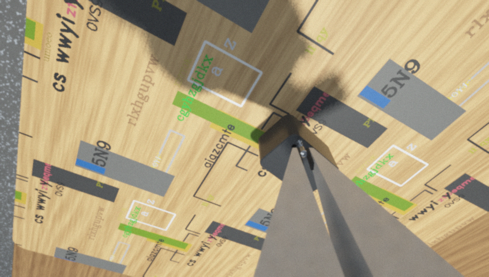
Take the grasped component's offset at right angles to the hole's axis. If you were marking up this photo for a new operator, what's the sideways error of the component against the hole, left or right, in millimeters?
Right, 4.3 mm

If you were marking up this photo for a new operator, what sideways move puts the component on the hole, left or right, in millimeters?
Left, 4.3 mm

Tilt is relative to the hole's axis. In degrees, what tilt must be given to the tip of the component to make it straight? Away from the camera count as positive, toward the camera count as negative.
-10°

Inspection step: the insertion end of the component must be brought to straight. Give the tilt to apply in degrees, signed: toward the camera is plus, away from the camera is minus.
10°

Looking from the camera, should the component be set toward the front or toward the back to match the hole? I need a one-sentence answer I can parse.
It should be set toward the back.
